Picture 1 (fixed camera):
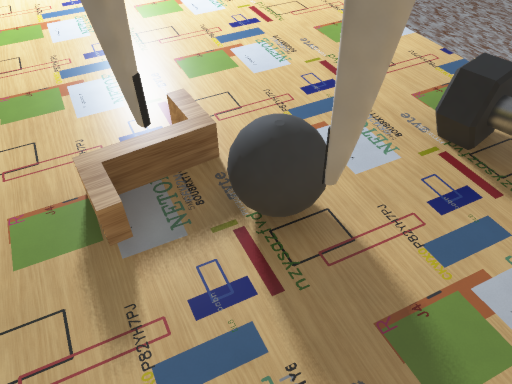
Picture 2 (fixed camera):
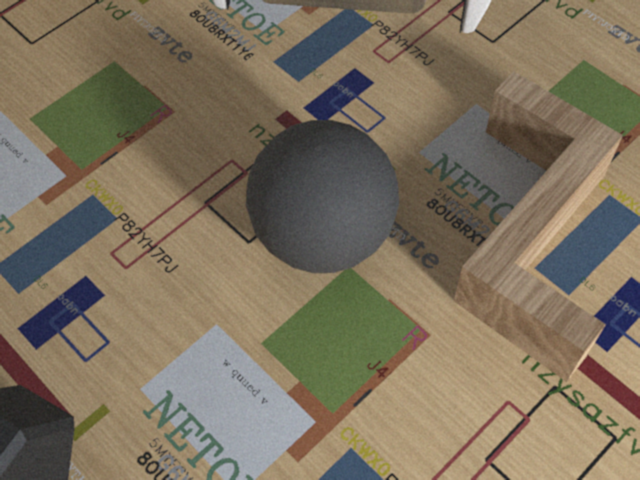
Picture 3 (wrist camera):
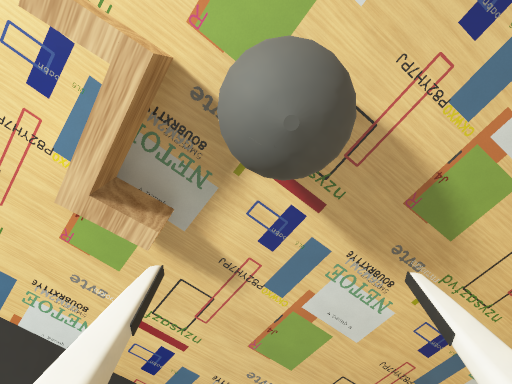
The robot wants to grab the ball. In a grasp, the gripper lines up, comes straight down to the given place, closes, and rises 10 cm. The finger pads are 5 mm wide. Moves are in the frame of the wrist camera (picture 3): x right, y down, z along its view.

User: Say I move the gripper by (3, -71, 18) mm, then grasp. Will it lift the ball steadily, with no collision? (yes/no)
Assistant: yes

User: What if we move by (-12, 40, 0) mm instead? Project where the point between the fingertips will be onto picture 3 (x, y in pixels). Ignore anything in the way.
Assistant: (253, 375)

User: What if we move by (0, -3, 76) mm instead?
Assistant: (272, 235)

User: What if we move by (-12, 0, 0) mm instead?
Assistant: (253, 273)
